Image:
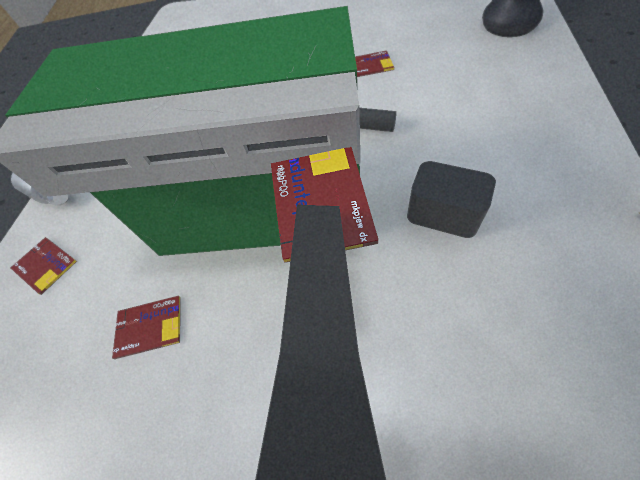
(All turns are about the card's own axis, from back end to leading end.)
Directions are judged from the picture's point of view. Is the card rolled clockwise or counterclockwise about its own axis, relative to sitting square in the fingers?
counterclockwise
